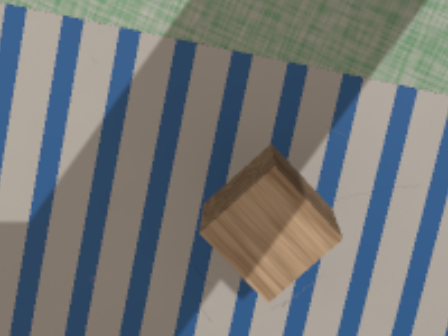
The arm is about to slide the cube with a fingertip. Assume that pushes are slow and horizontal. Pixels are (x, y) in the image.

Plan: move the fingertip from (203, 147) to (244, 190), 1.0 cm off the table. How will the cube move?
It slides along with almost no turn.
